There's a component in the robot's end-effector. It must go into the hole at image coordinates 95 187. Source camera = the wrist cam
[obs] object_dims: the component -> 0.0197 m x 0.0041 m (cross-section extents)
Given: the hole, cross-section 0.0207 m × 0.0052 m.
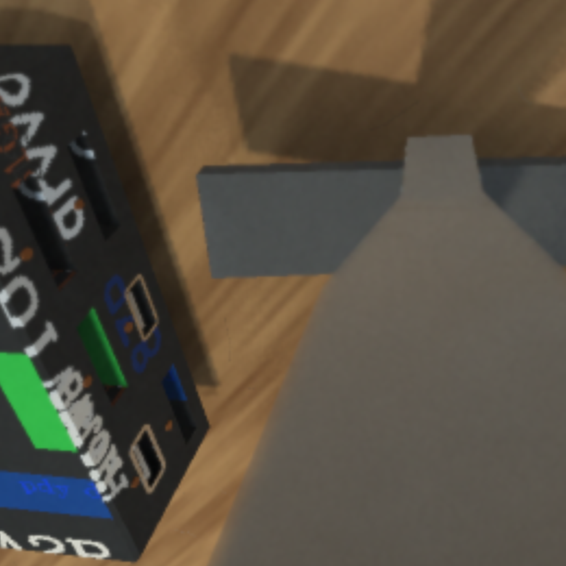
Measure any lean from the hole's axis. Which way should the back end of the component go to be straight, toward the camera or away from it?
Toward the camera, by 11°.

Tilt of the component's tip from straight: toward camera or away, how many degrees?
Toward, 11°

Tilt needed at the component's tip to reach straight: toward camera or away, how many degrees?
Away, 11°

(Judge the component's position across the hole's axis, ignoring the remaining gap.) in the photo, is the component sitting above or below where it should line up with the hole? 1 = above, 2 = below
2

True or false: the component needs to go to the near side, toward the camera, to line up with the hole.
False

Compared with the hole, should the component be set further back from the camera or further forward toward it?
Further back

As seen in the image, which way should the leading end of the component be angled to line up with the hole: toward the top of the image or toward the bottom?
top
